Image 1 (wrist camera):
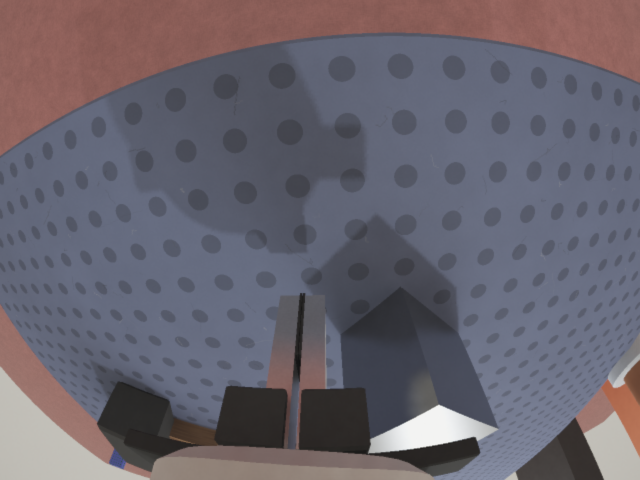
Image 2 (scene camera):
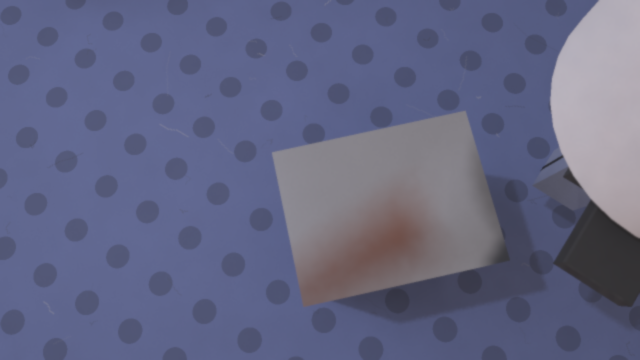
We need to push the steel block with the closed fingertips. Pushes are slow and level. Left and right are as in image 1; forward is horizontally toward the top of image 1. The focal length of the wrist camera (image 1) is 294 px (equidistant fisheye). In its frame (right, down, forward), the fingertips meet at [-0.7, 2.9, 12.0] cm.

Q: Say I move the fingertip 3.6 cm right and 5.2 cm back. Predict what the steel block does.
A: It slides, and turns counterclockwise by about 30° (seen from above).

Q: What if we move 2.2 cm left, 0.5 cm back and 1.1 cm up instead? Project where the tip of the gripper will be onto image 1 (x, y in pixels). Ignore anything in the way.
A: [248, 332]

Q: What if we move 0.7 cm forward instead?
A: [303, 296]

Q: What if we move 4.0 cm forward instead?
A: [300, 219]

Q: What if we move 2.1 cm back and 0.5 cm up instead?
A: [305, 350]
